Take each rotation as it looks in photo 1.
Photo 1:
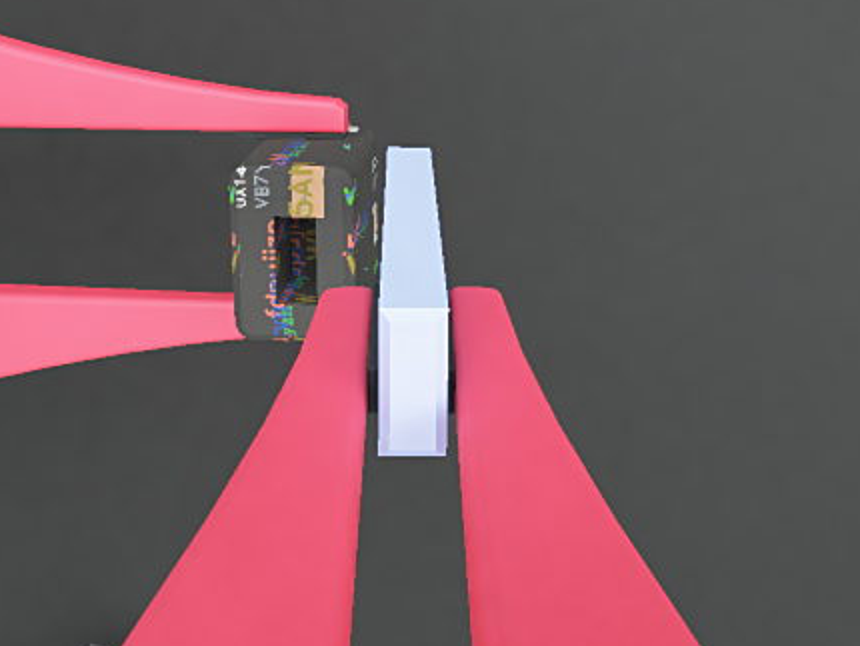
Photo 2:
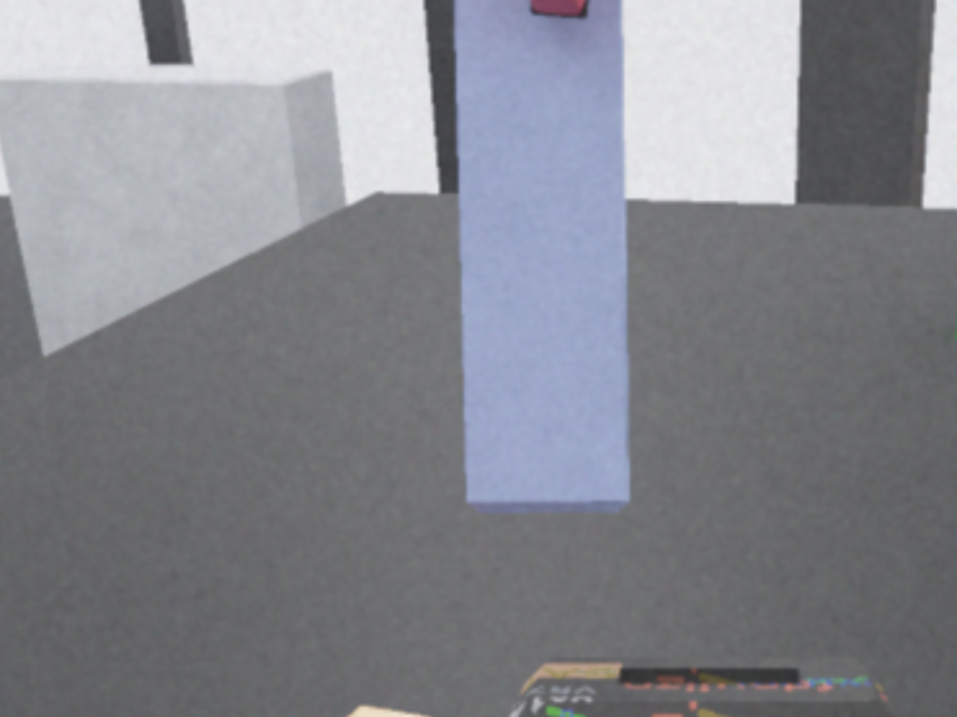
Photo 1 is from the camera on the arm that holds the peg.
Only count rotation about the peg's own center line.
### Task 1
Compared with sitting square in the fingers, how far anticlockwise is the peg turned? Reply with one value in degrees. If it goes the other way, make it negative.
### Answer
0
